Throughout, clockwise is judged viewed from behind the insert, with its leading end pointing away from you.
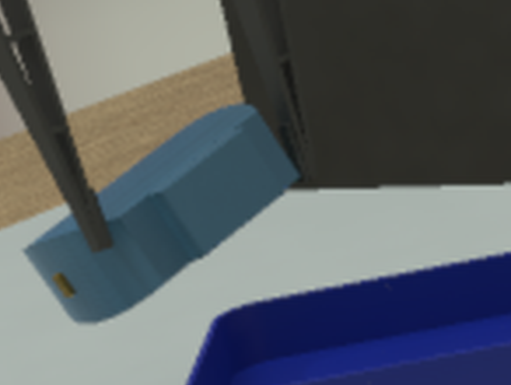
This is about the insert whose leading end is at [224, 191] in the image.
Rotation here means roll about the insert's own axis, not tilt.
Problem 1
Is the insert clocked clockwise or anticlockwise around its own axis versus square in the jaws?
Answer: Clockwise
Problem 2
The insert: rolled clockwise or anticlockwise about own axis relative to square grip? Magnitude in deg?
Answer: Clockwise, 16.9°
